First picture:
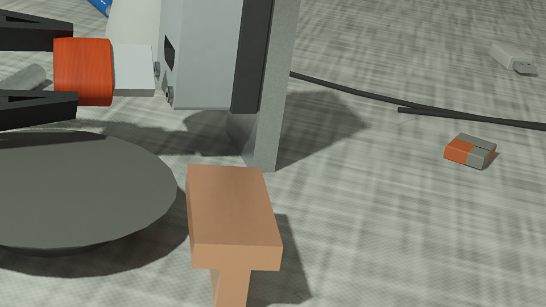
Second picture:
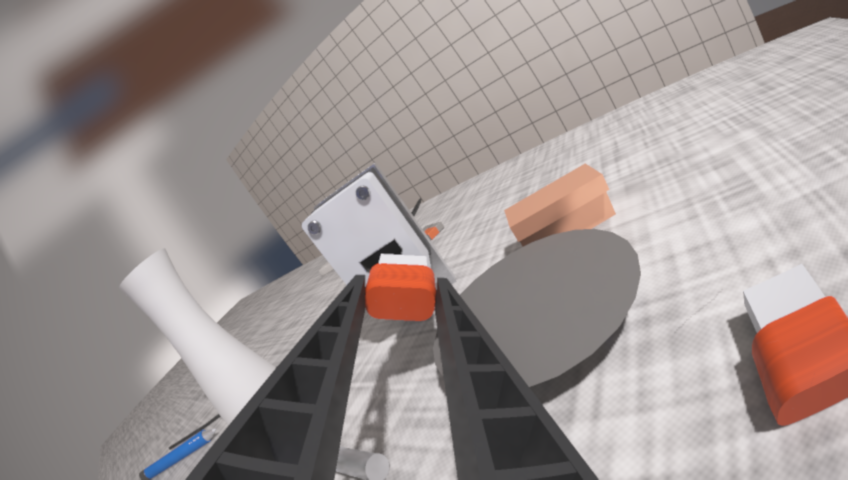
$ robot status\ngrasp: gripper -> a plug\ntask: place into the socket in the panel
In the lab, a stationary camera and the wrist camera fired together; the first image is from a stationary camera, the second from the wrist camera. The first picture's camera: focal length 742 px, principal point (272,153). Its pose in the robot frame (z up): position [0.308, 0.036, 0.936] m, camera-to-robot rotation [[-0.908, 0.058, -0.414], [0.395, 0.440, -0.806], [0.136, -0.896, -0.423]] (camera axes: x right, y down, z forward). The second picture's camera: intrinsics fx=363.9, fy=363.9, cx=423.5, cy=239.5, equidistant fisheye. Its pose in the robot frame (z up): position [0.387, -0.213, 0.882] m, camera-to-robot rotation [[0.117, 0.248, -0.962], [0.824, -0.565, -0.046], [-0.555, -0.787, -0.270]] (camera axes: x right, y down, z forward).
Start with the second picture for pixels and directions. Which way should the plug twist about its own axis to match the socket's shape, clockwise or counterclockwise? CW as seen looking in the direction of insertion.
counterclockwise
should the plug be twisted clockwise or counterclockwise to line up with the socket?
counterclockwise
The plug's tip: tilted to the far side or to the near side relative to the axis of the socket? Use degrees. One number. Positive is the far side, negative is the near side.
-2
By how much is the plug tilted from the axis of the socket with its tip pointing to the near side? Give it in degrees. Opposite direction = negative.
+2
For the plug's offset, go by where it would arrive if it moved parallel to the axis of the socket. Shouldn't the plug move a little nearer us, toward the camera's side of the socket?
No
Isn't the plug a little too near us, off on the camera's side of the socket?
Yes
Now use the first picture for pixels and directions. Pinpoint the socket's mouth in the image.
(169,53)
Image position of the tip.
(152,73)
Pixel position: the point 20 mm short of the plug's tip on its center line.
(100,72)
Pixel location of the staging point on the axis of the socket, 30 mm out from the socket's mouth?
(93,51)
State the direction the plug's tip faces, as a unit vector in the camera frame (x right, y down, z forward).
[0.95, -0.01, 0.31]
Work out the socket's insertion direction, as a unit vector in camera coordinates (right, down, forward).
[0.94, -0.02, 0.34]
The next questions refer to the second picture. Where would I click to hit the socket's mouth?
(382,258)
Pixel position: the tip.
(403,264)
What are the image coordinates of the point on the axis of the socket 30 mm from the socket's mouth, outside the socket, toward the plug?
(378,284)
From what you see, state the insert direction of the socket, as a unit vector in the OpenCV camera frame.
[-0.04, -0.30, 0.95]
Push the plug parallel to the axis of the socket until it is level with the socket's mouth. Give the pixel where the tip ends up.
(403,258)
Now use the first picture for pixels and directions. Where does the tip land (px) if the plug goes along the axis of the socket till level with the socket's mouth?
(172,73)
